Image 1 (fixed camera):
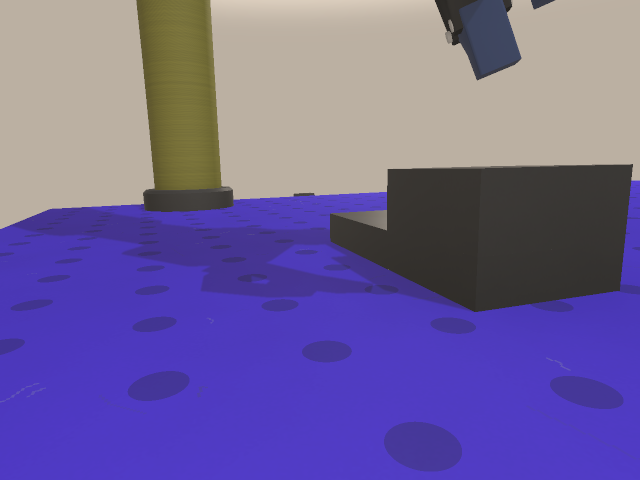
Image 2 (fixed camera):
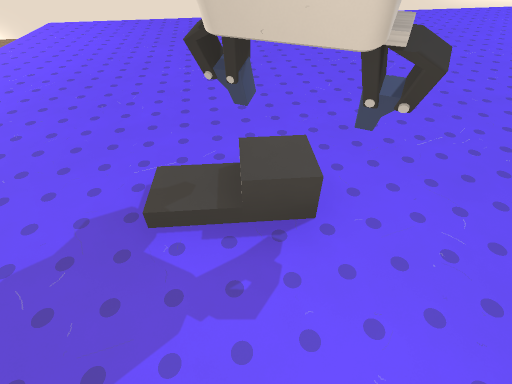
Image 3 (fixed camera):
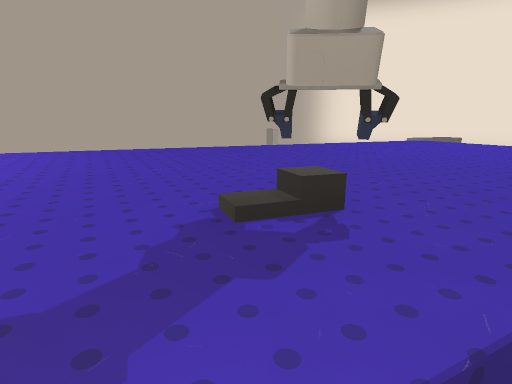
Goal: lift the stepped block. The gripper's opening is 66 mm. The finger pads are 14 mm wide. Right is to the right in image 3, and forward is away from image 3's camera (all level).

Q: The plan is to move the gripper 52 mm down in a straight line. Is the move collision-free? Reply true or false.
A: false
